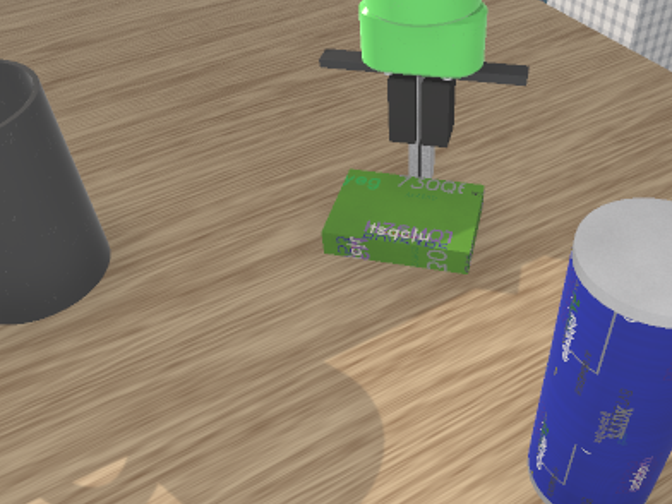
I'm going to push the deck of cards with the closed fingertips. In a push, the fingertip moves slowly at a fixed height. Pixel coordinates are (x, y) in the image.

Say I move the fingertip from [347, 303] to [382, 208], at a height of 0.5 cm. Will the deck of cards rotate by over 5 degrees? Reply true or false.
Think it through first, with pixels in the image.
In the image, it goes mostly up.
The center of mass is at [405, 218]. Projected to the push's height, it's at [405, 223].
The push's line passes left of the center of mass.
Pushing up, left of the center of mass, turns it clockwise.
Answer: true
